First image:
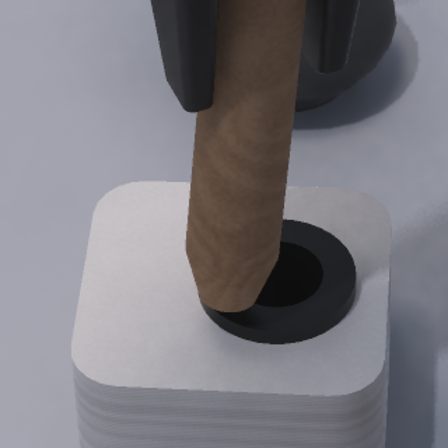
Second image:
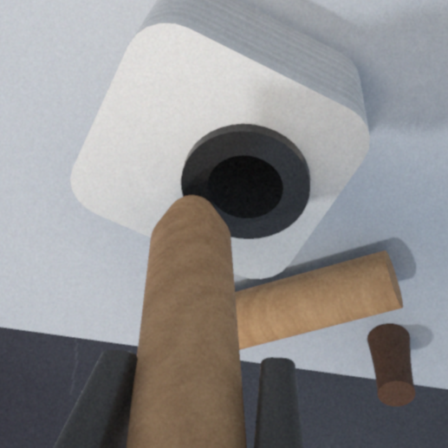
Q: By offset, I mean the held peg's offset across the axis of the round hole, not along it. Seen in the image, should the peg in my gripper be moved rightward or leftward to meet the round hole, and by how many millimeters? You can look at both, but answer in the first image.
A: Rightward, 9 mm
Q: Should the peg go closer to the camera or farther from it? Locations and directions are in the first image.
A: Farther
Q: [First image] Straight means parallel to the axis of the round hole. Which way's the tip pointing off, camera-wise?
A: Toward the camera.
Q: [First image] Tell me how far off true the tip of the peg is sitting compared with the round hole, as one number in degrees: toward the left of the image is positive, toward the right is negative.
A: 6°
